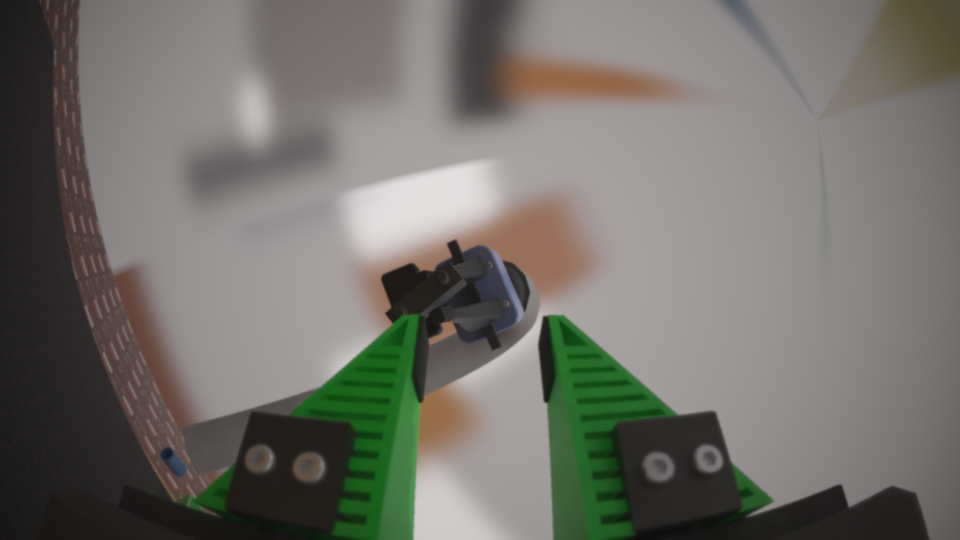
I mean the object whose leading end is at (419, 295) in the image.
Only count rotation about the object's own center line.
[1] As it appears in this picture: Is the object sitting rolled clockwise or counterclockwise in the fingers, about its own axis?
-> counterclockwise
